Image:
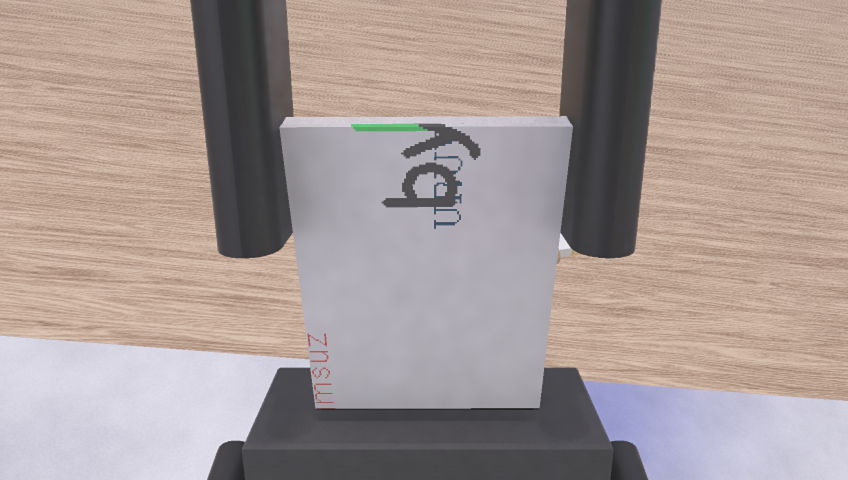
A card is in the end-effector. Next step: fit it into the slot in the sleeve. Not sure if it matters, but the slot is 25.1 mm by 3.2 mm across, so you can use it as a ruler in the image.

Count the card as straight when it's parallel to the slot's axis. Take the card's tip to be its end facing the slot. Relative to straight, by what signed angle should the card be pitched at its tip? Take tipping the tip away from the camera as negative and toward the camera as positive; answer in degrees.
+12°
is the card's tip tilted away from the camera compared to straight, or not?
yes
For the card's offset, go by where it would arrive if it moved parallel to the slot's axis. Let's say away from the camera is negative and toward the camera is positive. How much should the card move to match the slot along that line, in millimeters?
-3 mm
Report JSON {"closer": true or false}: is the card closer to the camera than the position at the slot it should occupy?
{"closer": true}
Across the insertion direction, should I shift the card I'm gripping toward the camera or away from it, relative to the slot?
I should shift it away from the camera.
